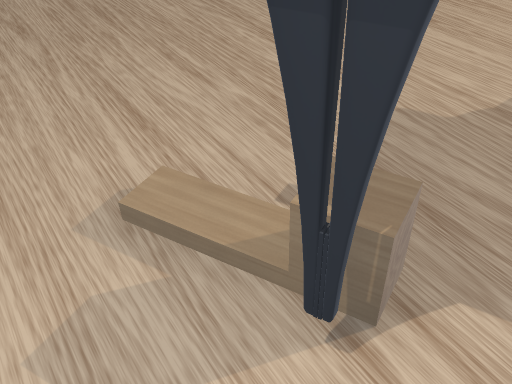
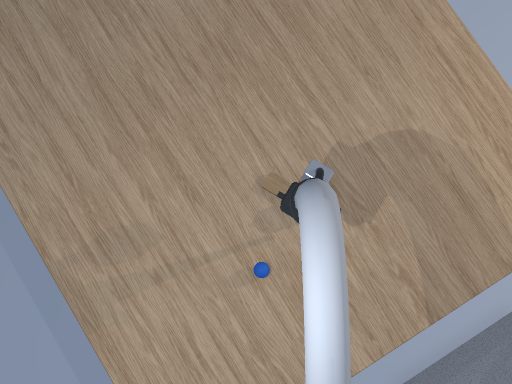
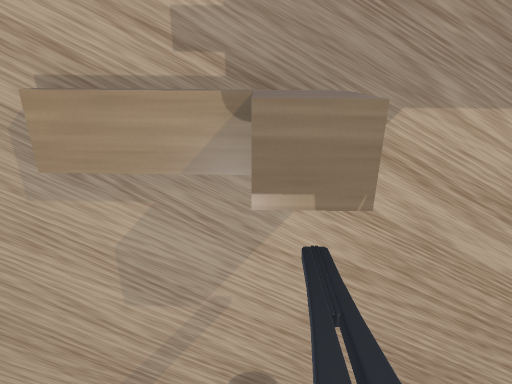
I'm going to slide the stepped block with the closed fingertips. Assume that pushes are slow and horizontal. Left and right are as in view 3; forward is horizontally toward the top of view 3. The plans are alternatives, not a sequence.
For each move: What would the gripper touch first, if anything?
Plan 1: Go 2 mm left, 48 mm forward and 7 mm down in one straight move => The stepped block
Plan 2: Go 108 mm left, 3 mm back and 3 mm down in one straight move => Nothing
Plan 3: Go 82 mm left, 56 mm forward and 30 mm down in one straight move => The stepped block
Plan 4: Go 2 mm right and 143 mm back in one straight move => Nothing
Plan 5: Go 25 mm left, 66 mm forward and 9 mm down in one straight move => The stepped block
